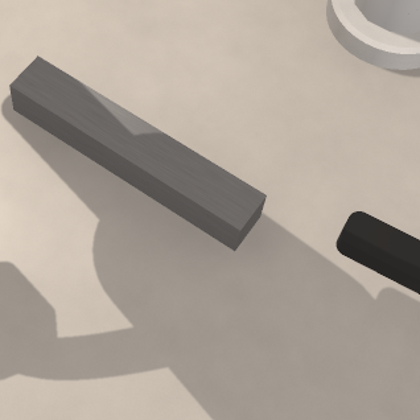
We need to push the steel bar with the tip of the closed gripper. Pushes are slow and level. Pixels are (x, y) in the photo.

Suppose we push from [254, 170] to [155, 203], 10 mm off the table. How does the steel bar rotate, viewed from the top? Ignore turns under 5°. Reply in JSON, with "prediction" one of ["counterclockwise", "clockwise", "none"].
{"prediction": "clockwise"}

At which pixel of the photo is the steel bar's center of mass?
[133, 150]
